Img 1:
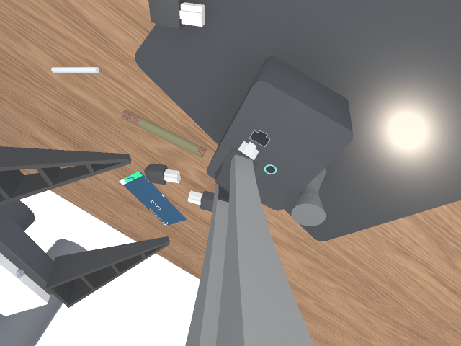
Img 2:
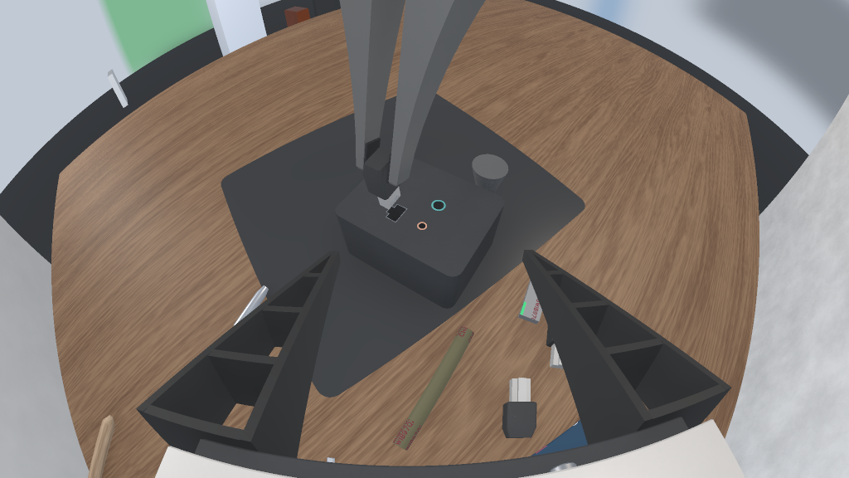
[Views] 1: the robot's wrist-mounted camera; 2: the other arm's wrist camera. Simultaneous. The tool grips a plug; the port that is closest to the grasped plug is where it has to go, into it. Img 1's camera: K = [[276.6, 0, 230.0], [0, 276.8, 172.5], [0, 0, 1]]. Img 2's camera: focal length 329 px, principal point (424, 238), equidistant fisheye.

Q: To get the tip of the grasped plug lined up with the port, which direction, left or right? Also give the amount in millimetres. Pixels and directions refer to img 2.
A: right, 3 mm
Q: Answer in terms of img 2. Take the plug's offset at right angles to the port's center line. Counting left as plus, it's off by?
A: 3 mm
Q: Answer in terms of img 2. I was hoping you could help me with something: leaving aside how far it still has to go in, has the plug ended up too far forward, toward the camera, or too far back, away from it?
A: forward
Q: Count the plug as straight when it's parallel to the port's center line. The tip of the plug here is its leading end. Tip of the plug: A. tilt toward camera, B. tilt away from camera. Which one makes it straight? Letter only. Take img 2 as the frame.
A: A
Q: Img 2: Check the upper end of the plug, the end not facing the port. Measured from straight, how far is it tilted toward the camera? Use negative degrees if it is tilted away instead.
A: 6°
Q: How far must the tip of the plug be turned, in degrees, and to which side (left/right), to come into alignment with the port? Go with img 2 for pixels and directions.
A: 5 degrees, left
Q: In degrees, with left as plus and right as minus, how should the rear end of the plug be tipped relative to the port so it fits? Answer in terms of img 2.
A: -5°
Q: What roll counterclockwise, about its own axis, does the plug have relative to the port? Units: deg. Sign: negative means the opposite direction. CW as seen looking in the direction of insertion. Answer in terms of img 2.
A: -2
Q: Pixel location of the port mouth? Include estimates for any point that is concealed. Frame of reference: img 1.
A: (259, 138)
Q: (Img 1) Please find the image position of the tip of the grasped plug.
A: (249, 149)
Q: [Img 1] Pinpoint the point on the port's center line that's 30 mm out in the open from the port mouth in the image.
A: (251, 165)
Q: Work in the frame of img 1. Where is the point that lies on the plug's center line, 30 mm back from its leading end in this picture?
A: (232, 176)
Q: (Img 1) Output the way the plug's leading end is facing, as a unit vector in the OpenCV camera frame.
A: [0.36, -0.57, 0.74]
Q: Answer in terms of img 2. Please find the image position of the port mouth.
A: (396, 213)
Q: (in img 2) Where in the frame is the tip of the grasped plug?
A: (390, 200)
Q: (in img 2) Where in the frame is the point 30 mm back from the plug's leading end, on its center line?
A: (381, 166)
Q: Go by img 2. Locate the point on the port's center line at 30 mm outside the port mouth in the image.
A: (393, 179)
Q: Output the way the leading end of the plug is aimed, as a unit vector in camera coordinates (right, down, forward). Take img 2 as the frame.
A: [0.06, 0.47, 0.88]
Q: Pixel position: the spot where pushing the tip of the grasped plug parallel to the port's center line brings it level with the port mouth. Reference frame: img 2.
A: (392, 217)
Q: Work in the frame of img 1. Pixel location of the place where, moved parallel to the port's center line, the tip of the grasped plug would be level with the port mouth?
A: (253, 135)
